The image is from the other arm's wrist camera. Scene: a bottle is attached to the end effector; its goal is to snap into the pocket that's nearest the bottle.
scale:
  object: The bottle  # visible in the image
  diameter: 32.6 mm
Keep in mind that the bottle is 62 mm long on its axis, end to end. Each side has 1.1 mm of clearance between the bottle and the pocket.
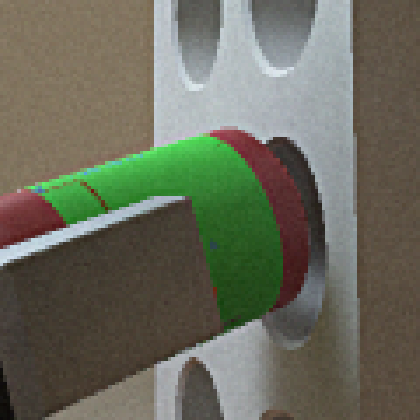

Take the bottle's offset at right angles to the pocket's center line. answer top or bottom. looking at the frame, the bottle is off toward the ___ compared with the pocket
top
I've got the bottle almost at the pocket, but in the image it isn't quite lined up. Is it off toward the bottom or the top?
top
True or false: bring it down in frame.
True
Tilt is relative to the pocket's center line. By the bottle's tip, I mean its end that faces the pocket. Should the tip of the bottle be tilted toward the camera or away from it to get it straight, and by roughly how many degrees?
Toward the camera, 13°
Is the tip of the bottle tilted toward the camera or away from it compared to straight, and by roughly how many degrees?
Away from the camera, 13°
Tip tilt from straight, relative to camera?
13° away from the camera.
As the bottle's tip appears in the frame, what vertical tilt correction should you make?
Tip tilted down
